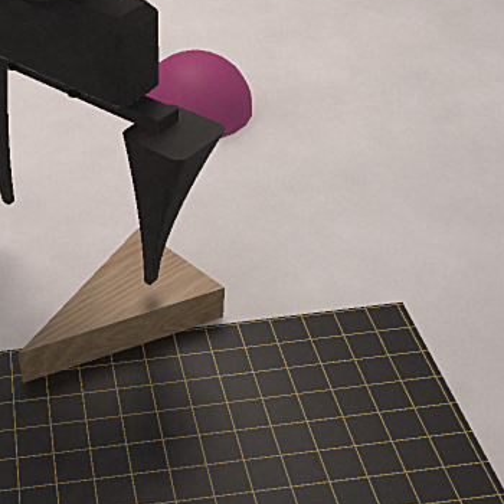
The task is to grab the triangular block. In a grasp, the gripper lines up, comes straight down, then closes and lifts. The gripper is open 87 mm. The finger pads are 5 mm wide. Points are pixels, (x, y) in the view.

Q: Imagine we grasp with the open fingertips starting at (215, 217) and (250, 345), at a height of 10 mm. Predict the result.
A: The fingers miss it, and close on air.
